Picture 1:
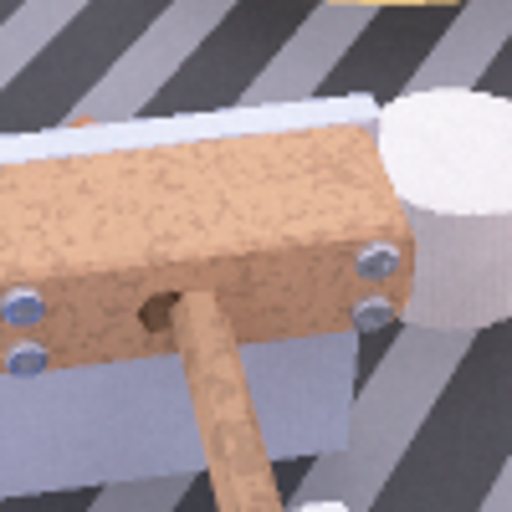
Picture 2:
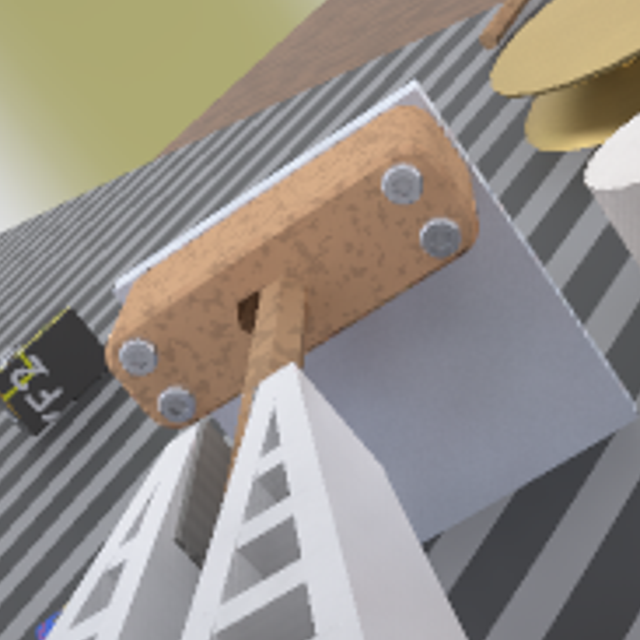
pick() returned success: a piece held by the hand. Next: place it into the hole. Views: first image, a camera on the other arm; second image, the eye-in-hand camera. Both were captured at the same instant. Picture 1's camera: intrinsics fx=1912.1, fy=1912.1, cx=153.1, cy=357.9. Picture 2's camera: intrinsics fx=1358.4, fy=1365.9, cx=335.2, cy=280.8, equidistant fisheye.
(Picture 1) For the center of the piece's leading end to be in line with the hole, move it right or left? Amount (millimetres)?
4 mm left
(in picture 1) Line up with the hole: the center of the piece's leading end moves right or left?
left
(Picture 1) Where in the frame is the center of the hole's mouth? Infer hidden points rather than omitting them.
(165, 312)
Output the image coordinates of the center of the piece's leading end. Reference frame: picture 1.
(197, 309)
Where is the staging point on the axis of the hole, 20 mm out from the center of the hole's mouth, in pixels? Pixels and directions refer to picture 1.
(197, 431)
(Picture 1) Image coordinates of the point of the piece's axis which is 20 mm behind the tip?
(230, 431)
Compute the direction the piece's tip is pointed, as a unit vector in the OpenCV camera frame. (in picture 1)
[-0.17, -0.72, 0.67]
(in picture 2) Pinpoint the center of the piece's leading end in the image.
(285, 300)
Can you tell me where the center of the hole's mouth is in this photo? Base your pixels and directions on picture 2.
(261, 315)
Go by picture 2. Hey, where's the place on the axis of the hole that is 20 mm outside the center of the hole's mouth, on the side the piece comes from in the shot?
(248, 381)
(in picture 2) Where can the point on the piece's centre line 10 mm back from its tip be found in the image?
(280, 333)
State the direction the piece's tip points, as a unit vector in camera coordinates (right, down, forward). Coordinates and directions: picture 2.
[0.03, -0.41, 0.91]
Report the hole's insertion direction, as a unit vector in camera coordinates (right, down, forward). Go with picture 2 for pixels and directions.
[0.03, -0.38, 0.92]
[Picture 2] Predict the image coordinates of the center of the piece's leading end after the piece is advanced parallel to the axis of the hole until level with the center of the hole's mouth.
(285, 299)
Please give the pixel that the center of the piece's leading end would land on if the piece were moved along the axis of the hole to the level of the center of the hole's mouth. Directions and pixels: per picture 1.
(197, 307)
